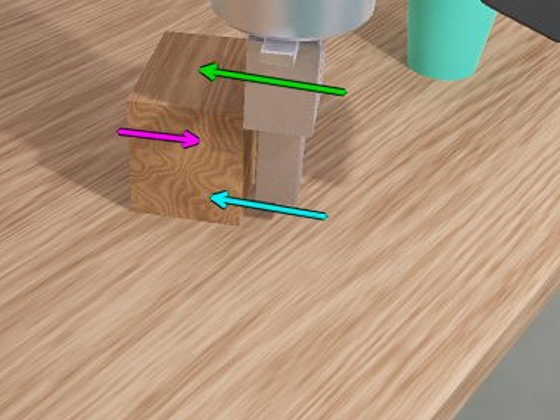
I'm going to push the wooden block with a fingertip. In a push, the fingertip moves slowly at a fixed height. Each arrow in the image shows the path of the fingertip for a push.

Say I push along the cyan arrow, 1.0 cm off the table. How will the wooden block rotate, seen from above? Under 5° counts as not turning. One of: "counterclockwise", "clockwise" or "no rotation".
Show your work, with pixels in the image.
The push goes from [324, 216] to [213, 197].
In the image, it goes mostly left.
The center of mass is at [201, 125]. Projected to the push's height, it's at [200, 162].
The push's line passes below the center of mass.
Pushing left, below the center of mass, turns it clockwise.
Answer: clockwise
